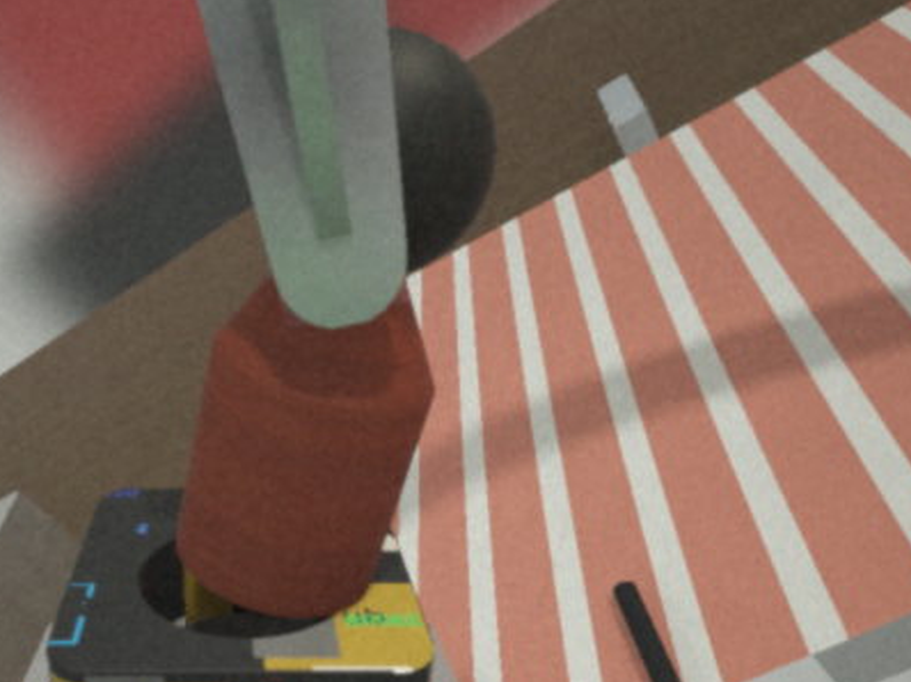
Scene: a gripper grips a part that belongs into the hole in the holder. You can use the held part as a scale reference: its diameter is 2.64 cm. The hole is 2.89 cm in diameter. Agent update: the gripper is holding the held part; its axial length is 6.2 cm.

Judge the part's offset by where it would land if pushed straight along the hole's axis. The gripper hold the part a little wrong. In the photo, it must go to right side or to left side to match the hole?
Left side
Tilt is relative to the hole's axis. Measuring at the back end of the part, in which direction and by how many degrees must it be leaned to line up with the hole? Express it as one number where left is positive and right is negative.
+11°
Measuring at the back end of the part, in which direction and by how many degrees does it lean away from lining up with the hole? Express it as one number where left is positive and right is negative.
-11°
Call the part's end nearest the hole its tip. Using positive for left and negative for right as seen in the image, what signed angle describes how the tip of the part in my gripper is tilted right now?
11°
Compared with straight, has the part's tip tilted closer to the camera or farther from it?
Farther from the camera.
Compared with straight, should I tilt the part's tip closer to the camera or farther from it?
Closer to the camera.
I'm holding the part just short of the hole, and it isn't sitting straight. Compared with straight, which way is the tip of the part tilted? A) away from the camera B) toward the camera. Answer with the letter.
A
